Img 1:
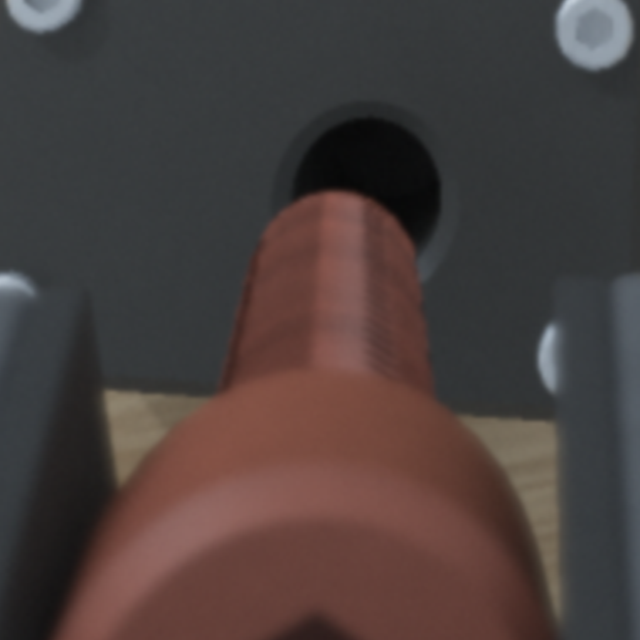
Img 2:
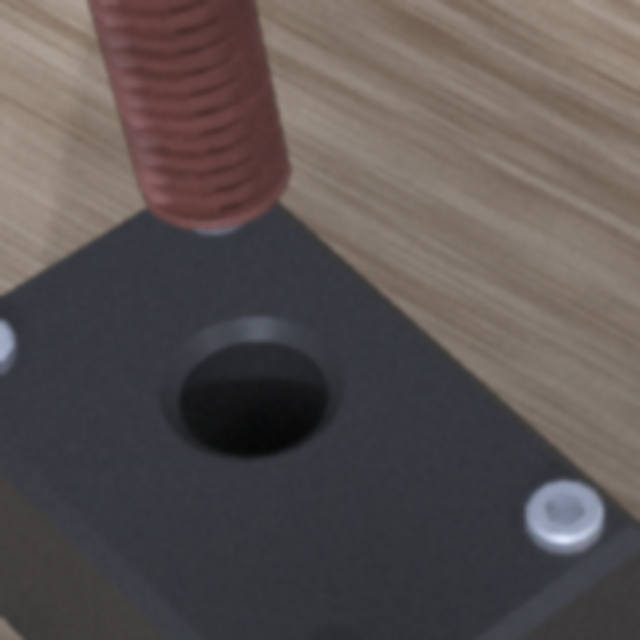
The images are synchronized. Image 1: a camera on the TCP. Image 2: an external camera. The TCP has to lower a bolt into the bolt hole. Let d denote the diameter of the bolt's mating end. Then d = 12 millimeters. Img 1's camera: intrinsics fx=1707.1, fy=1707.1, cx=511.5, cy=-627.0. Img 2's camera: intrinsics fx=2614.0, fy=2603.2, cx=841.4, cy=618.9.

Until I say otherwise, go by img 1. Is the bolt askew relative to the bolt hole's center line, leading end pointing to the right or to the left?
left

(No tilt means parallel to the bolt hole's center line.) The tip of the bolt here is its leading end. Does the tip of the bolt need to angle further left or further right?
Further right
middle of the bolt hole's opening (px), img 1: (365, 201)
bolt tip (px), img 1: (332, 281)
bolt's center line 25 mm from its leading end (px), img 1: (325, 399)
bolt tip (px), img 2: (216, 180)
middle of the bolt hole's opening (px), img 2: (252, 387)
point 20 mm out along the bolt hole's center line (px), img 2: (221, 232)
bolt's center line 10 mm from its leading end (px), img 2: (192, 82)
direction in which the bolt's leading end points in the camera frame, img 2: [-0.01, 0.60, 0.80]
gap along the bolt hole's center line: 26.0 mm
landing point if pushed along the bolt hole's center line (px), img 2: (255, 386)
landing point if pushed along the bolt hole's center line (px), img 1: (363, 205)
